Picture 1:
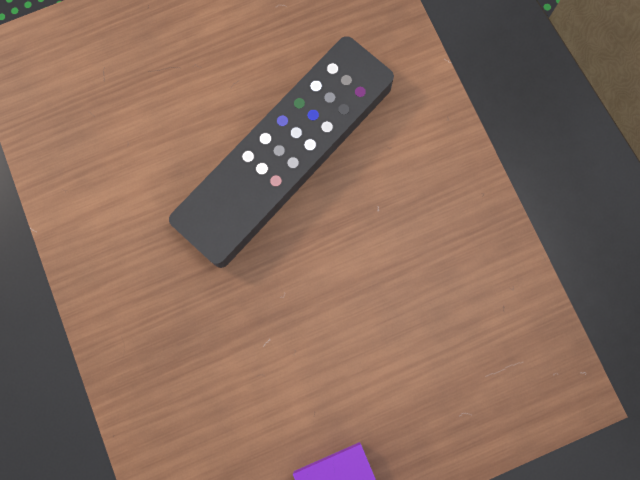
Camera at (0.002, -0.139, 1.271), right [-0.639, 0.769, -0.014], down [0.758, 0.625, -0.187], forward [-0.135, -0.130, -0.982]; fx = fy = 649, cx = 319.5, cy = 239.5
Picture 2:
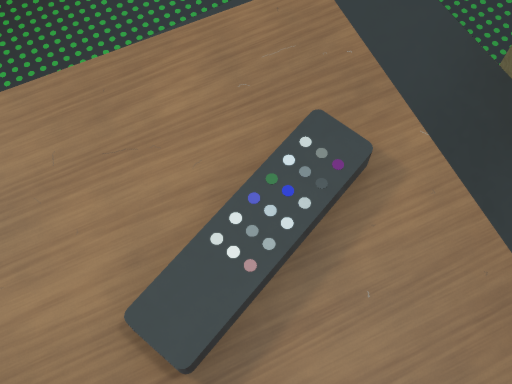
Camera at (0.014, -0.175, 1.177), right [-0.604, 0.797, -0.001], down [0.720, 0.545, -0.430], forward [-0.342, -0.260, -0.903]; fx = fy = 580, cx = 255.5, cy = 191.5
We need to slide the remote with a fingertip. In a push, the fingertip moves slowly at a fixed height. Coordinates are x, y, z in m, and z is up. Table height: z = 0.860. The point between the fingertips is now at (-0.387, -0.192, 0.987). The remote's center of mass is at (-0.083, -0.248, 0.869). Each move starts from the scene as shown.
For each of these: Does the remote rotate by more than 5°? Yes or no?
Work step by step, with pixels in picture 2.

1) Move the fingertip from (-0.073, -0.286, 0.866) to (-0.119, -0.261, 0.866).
Center of mass: (256, 231)
Path: (194, 210) to (275, 177)
Looking along the push, its line passes 0.028 m left of the center of mass.
Pushing on the left turns it clockwise.
Answer: Yes

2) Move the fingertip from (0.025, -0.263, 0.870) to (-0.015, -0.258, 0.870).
Center of mass: (256, 231)
Path: (106, 372) to (165, 316)
Looking along the push, its line passes 0.001 m left of the center of mass.
That leaves almost no lever to turn it.
Answer: No

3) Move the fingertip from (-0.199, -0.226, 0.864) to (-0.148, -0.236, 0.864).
Center of mass: (256, 231)
Path: (395, 119) to (337, 167)
The line of the push goes through the center of mass.
That leaves almost no lever to turn it.
Answer: No

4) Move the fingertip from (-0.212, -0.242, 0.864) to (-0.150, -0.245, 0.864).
Center of mass: (256, 231)
Path: (382, 93) to (326, 156)
The line of the push goes through the center of mass.
That leaves almost no lever to turn it.
Answer: No

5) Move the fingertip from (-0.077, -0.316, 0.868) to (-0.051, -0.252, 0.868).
Center of mass: (256, 231)
Path: (159, 176) to (216, 272)
Looking along the push, its line passes 0.032 m right of the center of mass.
Pushing on the right turns it counterclockwise.
Answer: Yes
